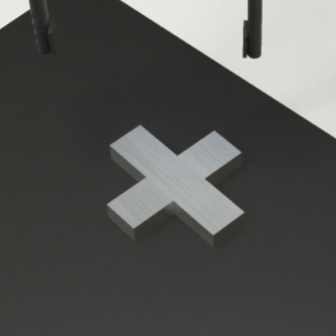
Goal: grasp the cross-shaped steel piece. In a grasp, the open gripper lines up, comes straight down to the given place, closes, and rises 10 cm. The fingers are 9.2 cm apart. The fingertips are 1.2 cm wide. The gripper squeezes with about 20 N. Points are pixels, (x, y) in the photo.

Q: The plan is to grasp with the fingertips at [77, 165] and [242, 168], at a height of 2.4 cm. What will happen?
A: The fingers miss it, and close on air.
